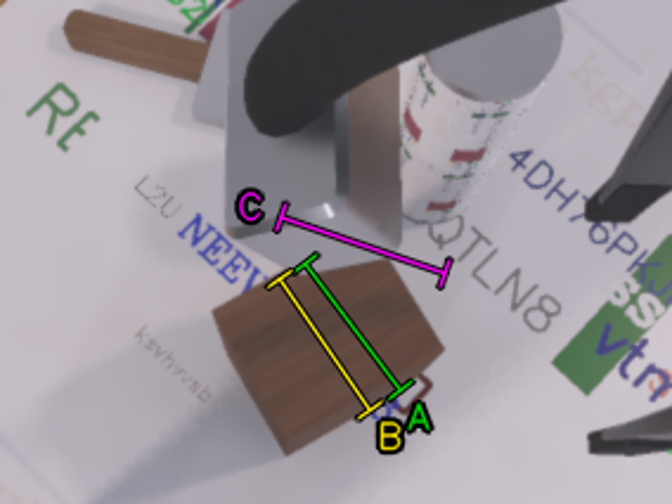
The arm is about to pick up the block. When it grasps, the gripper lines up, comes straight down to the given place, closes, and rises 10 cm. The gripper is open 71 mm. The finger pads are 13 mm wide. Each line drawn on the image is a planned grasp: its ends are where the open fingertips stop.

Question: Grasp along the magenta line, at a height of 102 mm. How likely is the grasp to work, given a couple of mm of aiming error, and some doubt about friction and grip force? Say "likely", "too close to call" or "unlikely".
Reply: unlikely
